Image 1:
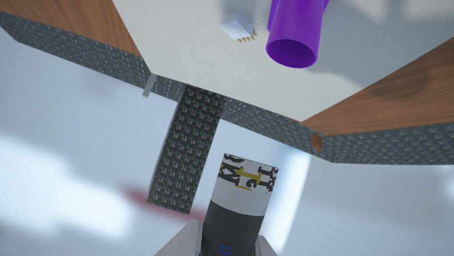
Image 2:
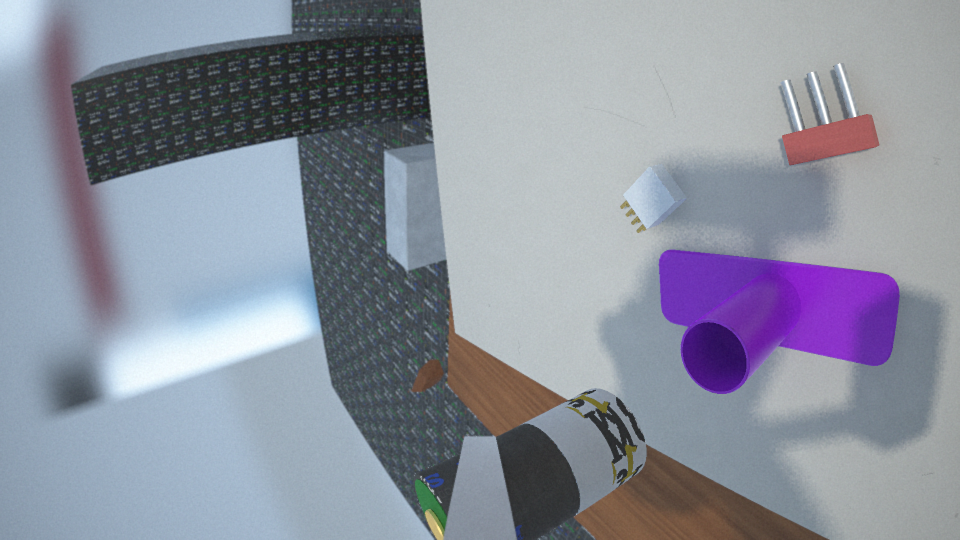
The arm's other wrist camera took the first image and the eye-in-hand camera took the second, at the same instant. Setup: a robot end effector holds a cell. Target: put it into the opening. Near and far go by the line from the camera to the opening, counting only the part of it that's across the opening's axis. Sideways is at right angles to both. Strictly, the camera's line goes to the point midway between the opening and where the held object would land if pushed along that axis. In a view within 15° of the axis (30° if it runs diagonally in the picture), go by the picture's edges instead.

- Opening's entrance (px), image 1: [291, 54]
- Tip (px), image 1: [251, 160]
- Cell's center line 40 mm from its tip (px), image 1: [226, 240]
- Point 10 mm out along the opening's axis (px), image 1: [287, 69]
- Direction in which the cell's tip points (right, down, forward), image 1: [0.28, -0.95, 0.11]
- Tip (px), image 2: [610, 432]
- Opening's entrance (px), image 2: [713, 357]
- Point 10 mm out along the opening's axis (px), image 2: [699, 369]
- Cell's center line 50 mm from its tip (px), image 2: [439, 526]
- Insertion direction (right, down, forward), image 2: [0.81, -0.26, 0.53]
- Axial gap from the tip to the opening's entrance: 62 mm
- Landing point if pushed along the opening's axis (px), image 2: [722, 345]
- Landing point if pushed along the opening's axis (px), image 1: [282, 48]

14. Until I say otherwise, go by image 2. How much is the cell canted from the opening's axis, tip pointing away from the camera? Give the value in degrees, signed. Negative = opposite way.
-4.0

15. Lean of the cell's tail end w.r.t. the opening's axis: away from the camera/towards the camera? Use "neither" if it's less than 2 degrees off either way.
Away

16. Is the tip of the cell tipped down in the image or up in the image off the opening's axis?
Down

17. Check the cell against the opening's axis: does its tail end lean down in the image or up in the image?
Up

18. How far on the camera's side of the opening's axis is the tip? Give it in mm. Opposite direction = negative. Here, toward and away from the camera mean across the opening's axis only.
7

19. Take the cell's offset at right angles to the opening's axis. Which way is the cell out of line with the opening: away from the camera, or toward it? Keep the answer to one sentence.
It is out of line toward the camera.

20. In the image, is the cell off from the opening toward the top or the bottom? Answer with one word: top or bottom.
top

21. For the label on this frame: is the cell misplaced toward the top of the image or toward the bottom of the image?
Top

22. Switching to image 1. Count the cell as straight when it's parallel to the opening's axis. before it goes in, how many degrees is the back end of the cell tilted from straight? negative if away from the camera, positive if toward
-5.1°

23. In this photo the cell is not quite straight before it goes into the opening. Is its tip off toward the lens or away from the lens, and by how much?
Toward the lens, 5.1°

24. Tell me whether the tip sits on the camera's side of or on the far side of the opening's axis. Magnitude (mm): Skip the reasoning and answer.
Camera's side, 4 mm

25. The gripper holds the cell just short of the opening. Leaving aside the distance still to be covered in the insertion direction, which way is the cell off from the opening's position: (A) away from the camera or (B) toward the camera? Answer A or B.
B
